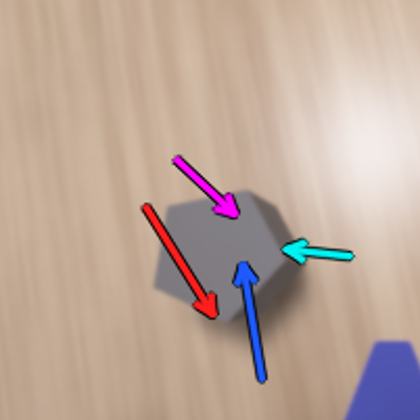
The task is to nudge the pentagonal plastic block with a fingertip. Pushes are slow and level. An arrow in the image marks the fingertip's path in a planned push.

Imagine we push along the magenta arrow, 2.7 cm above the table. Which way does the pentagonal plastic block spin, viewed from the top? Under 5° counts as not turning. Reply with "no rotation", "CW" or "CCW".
CW
